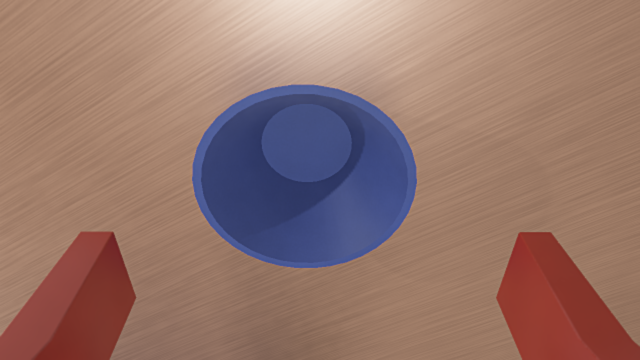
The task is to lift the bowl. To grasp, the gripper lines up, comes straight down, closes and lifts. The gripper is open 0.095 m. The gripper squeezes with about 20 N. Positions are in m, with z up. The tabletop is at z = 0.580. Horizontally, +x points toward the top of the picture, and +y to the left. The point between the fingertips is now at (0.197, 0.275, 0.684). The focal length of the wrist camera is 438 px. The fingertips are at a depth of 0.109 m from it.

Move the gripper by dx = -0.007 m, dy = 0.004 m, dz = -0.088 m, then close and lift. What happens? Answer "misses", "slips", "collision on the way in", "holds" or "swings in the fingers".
holds

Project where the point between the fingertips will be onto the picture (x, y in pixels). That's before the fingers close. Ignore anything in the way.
(307, 127)

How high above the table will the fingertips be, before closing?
0.017 m

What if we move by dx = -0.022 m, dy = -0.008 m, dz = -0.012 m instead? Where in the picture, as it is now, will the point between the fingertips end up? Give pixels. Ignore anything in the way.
(345, 289)

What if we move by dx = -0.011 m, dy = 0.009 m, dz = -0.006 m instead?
(283, 280)
